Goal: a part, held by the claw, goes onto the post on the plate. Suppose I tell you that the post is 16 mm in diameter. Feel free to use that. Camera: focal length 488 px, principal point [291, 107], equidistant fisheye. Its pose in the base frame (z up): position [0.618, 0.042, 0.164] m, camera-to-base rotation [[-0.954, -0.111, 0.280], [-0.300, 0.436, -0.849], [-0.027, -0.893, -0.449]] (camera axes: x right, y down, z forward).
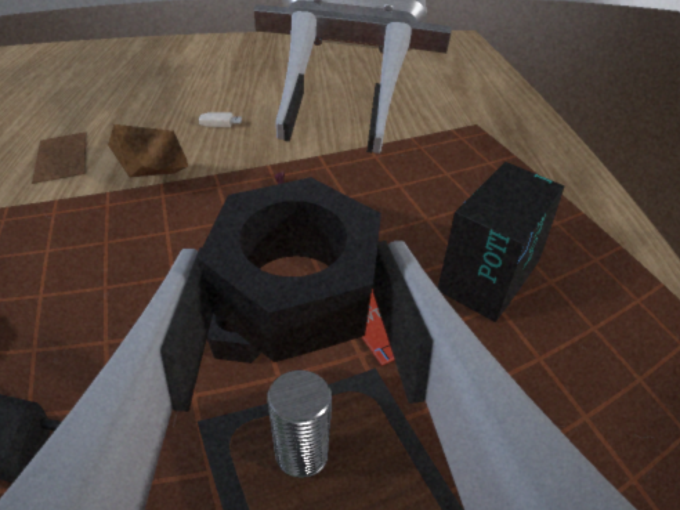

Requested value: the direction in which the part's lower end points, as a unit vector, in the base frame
[0.02, -0.06, -1.00]
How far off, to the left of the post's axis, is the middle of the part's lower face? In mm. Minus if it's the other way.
0
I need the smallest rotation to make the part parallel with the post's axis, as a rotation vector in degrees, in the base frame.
[3, 1, 0]
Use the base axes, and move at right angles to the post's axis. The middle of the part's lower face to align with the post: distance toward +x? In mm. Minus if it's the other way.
2
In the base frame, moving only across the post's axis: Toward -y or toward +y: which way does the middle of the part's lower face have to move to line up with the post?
-y
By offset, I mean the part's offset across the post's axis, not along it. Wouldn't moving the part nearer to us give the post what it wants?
No
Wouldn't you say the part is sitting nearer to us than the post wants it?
Yes
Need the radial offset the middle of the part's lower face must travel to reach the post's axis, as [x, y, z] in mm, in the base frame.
[1.5, -5.1, 0.0]
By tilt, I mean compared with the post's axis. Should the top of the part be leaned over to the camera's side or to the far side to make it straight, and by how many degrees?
To the far side, 3 degrees.
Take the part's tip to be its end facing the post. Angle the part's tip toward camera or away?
toward
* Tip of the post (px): [299, 394]
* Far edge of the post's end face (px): [298, 370]
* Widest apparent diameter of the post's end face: 60 px
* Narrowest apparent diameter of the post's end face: 49 px
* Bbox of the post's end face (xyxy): [269, 370, 329, 419]
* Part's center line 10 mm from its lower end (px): [293, 251]
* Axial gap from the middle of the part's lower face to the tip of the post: 45 mm
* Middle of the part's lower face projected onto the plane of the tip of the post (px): [299, 412]
